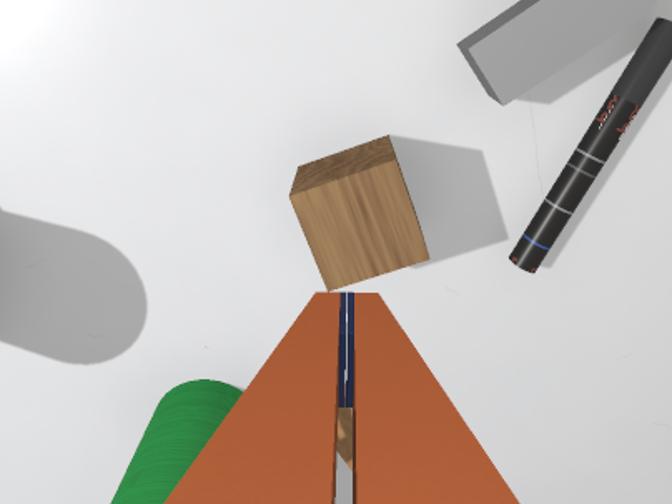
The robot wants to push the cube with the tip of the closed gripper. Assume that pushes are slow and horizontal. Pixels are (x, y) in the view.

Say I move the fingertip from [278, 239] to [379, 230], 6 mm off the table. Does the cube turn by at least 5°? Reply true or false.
true
